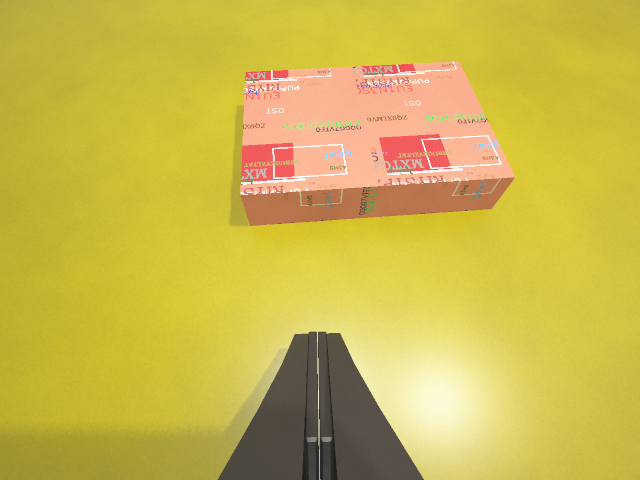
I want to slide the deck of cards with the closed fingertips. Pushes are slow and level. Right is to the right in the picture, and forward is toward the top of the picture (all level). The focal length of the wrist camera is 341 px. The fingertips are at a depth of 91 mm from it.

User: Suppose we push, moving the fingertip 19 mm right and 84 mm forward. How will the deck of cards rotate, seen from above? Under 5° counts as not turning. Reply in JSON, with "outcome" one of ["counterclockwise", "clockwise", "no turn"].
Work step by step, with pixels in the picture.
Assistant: The push goes from (317, 356) to (365, 134).
In the picture, it goes mostly up.
The center of mass is at (362, 137). Projected to the push's height, it's at (362, 142).
The push's line passes through the center of mass.
Pushing up, through the center of mass, slides it with almost no turn.
Answer: {"outcome": "no turn"}
